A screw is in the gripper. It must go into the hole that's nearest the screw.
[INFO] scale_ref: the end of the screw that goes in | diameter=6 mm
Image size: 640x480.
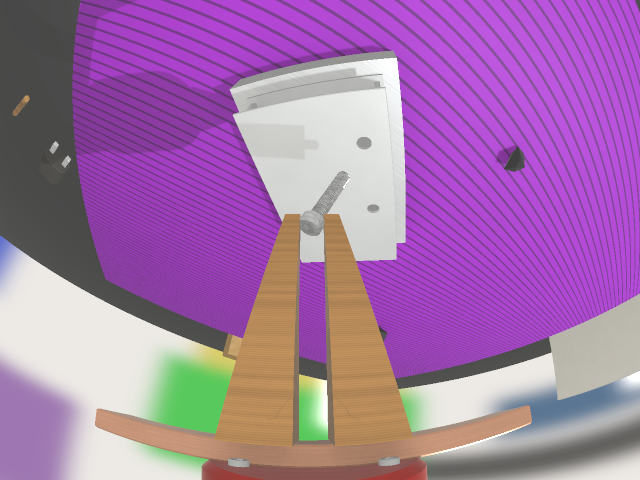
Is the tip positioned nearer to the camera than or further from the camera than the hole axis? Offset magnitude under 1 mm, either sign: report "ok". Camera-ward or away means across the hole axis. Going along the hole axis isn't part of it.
Further
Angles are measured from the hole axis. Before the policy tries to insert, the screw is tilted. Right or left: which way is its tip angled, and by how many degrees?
Right, 18 degrees
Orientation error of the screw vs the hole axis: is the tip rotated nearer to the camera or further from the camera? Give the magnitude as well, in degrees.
1° further
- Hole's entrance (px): [364, 143]
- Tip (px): [343, 176]
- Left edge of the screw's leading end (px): [337, 174]
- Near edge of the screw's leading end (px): [344, 171]
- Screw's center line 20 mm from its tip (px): [324, 203]
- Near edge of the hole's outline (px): [364, 136]
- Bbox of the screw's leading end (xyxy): [338, 170, 349, 181]
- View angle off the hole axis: 31°
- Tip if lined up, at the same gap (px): [363, 170]
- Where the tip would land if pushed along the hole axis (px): [346, 148]
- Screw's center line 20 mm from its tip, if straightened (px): [340, 207]
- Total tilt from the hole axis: 19°
